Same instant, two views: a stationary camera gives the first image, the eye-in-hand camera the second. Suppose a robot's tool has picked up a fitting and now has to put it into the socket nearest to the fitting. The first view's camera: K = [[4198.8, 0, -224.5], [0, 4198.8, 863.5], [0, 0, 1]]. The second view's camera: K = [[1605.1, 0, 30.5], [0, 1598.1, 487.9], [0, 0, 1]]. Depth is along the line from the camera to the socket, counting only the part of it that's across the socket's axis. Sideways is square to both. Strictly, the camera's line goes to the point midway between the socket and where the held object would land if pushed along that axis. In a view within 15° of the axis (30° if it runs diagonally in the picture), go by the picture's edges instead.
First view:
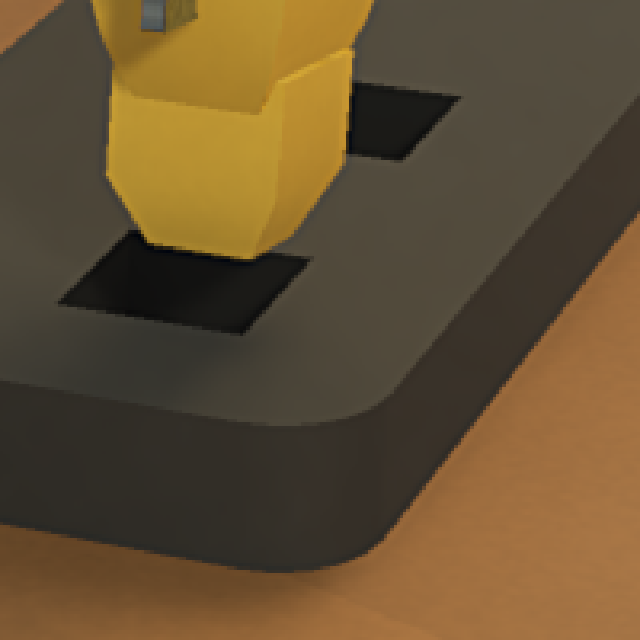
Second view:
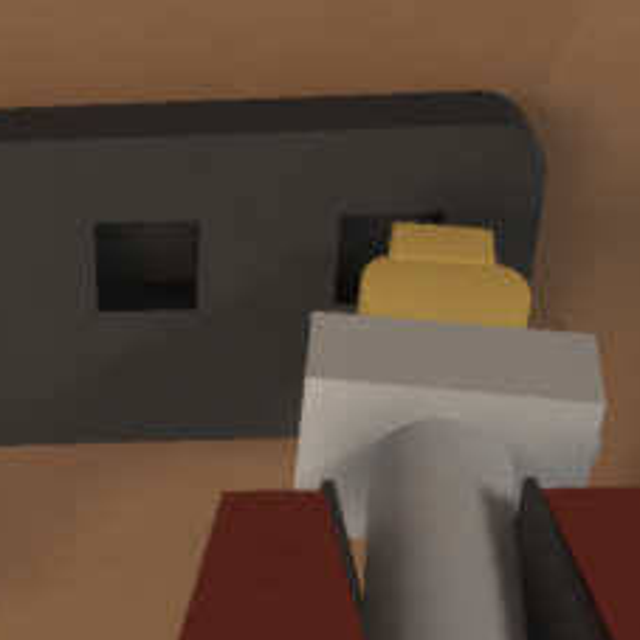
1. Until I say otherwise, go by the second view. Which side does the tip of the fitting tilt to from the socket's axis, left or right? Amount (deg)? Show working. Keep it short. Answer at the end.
Tip at [435, 250]
50 mm back along its center line: [442, 615]
If it were straight, that would be at [566, 616]
The difference has a component of 117.4 px left
At about 15.47 px/mm, that's 117.4 / 15.47 = 7.6 mm
Its tail end leans asin(7.6 / 50) = 9° that way, so its tip points right
Final answer: right, 9 degrees
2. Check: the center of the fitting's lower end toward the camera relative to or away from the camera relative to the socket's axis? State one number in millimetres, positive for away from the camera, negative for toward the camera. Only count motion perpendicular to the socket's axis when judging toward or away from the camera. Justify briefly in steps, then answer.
The second view: tip at [435, 250], socket at [388, 259]
The first view: tip at [220, 239], socket at [185, 281]
Let g be the gap along the axis, d the offset away from the second view's camera, and s the offset to the right in the second view
s ≈ 4.2 mm
In the second view it looks 0.5 mm out along the axis: 0.51 g + 0.86 d - 0.02 s = 0.5
In the first view it looks 2.0 mm out along the axis: 0.91 g - 0.41 s = 2.0
Solving: g = 4.1 mm, d = -1.7 mm
Final answer: -1.7
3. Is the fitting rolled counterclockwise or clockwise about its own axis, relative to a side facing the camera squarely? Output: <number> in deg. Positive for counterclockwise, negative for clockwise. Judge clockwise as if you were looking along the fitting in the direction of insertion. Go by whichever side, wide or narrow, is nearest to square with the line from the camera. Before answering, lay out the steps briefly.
Across its tip, its midline runs from [407, 248] to [464, 252]
Square to the camera, that would run from [406, 252] to [464, 248]
So it's rolled about 9° clockwise
Final answer: -9
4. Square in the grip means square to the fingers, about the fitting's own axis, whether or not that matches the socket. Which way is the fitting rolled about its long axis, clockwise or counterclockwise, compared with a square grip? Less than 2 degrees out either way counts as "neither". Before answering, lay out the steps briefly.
Across its tip, its midline runs from [407, 248] to [464, 252]
Square in the fingers, that would run from [407, 248] to [464, 252]
So it's rolled about 0°
Final answer: neither
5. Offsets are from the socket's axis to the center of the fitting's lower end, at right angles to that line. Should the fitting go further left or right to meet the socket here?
left
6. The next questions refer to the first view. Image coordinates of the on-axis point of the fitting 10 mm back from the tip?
[236, 29]
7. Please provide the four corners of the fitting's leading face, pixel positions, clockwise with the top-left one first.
[149, 243], [191, 219], [291, 236], [250, 259]
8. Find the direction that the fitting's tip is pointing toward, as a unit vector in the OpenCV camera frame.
[-0.03, 0.92, 0.40]
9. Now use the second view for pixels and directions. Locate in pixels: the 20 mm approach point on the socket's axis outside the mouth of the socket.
[424, 375]
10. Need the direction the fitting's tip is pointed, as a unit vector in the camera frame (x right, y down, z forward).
[0.19, -0.61, 0.77]
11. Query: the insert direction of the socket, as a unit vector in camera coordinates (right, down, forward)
[0.03, -0.61, 0.79]
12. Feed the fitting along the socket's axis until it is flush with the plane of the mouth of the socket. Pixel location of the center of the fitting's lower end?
[428, 229]
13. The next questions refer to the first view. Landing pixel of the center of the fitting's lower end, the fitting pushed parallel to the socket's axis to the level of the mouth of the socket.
[218, 317]
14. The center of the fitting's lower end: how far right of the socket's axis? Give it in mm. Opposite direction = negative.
1.7
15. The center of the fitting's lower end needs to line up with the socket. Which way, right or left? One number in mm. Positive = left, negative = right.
1.7
